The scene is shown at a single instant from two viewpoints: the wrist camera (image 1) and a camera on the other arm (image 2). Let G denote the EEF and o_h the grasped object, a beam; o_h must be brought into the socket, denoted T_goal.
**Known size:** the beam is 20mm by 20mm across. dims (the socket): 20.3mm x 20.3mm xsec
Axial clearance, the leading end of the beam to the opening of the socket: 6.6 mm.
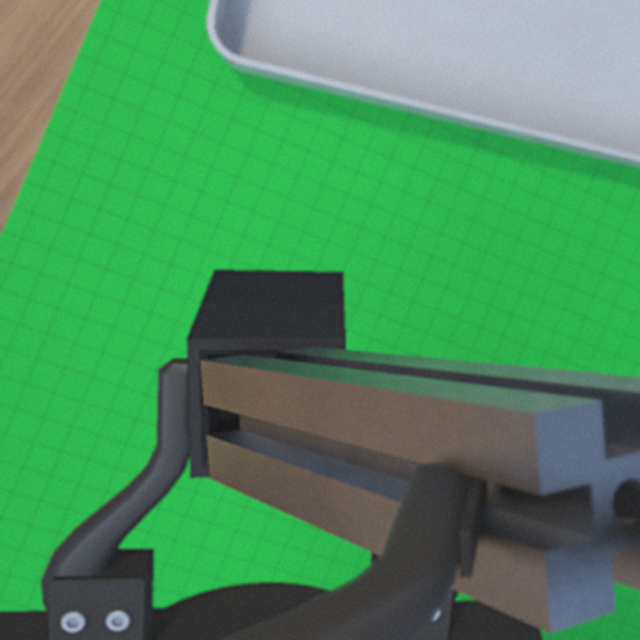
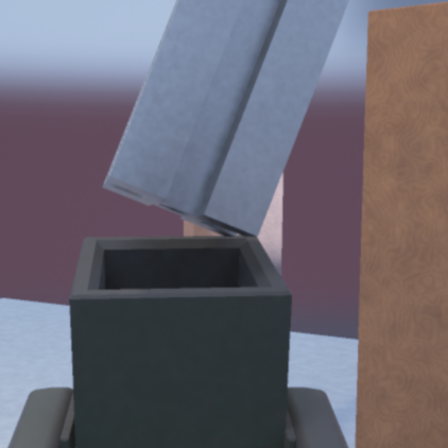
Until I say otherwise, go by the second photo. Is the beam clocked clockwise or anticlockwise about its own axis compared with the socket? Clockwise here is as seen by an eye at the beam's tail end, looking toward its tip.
Anticlockwise
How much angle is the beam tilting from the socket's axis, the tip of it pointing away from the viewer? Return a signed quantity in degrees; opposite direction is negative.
-18
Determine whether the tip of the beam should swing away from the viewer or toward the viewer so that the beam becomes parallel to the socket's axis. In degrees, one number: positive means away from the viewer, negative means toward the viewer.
18
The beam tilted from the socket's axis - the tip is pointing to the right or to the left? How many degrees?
Left, 21°
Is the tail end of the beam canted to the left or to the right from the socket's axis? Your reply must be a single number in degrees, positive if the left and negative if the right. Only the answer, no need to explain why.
-21
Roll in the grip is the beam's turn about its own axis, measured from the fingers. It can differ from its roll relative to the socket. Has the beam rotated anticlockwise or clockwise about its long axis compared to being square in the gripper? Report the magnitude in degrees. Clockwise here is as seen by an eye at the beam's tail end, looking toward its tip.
Anticlockwise, 6°
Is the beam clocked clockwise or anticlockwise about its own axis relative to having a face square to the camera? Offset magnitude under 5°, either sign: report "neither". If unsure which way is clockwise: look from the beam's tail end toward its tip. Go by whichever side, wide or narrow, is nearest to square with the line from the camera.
Anticlockwise
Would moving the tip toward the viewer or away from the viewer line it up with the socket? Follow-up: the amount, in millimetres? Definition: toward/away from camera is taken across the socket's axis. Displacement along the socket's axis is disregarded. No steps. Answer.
Toward, 2 mm
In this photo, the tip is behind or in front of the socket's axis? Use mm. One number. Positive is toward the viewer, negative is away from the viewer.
-2
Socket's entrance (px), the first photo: (267, 409)
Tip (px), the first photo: (265, 410)
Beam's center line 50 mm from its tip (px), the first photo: (393, 442)
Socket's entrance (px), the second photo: (175, 261)
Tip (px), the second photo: (173, 209)
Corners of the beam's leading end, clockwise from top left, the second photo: (109, 176), (258, 236), (225, 236), (102, 187)
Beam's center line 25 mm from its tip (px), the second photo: (239, 41)
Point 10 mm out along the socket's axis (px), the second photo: (175, 189)
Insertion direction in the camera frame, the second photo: [0.00, 0.96, 0.29]
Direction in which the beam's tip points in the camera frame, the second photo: [-0.36, 0.93, -0.03]
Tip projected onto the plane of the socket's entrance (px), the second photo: (173, 255)
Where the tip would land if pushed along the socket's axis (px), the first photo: (267, 396)
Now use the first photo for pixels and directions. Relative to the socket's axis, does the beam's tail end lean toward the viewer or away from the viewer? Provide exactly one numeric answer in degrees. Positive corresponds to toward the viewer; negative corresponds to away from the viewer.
20
